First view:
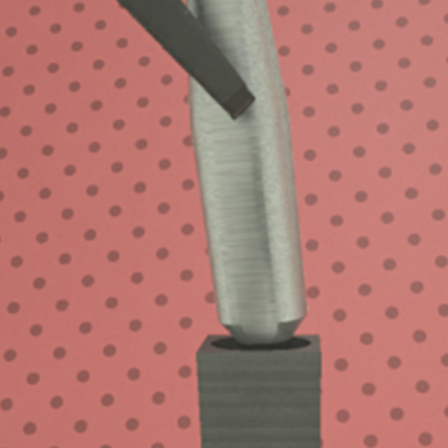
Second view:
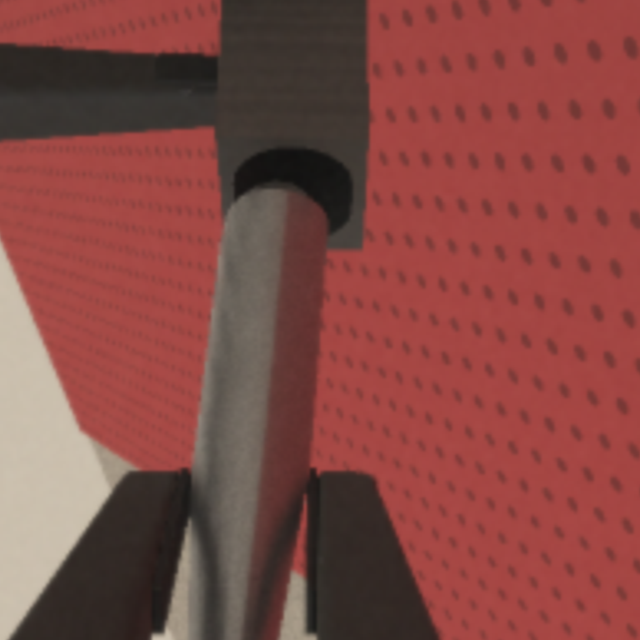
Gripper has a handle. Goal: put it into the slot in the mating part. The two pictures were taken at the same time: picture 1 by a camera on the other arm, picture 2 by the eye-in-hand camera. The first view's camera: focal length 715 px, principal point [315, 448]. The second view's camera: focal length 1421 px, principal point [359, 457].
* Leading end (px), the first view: [265, 338]
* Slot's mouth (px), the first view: [261, 342]
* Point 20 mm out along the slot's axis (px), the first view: [258, 227]
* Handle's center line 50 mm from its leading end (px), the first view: [227, 14]
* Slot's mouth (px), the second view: [293, 196]
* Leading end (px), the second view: [276, 209]
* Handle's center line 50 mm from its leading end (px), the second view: [237, 603]
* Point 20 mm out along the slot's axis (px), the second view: [291, 347]
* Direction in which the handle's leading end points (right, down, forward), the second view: [0.05, -0.85, 0.52]
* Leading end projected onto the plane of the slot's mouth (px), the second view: [276, 201]
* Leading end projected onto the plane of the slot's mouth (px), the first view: [265, 344]
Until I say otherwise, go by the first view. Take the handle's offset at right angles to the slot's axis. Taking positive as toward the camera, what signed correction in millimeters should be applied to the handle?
-2.0 mm
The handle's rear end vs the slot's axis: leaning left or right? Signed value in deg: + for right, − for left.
-5
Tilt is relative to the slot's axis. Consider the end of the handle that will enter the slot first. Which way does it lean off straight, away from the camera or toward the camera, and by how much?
Away from the camera, 3°
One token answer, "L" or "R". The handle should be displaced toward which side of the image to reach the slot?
L
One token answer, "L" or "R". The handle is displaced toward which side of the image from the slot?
R
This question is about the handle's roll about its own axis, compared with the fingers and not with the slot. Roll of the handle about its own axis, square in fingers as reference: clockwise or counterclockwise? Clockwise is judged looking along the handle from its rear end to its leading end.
Clockwise
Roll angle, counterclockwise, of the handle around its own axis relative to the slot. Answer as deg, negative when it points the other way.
-12
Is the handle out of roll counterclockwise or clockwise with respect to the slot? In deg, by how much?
Clockwise, 12°
